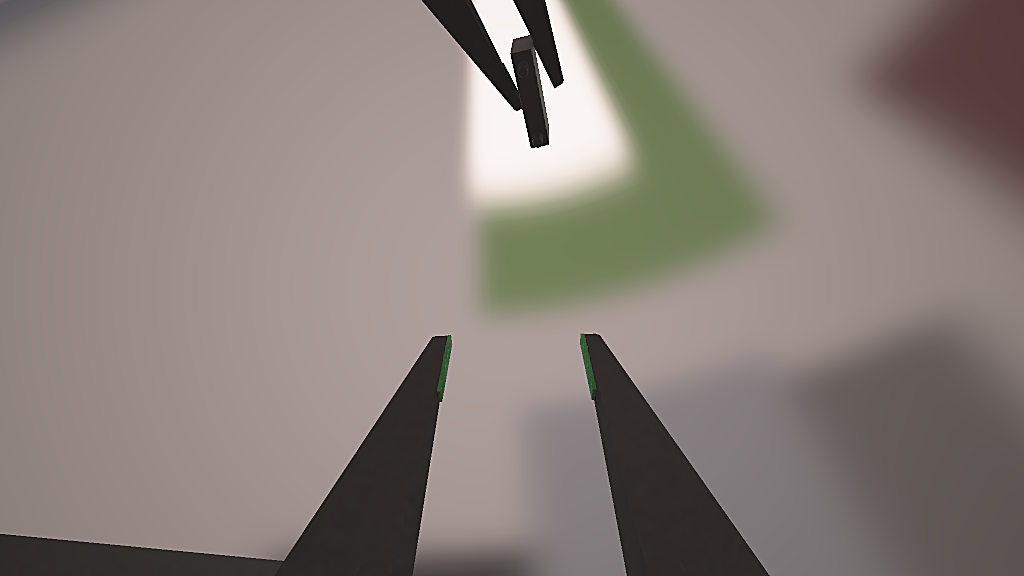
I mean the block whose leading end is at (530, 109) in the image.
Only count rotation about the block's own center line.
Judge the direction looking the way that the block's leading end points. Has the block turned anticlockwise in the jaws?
yes

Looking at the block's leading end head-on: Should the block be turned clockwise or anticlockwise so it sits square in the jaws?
anticlockwise

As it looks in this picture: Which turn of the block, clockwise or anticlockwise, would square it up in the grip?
anticlockwise

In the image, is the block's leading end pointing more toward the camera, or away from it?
toward

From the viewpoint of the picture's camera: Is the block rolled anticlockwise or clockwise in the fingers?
clockwise
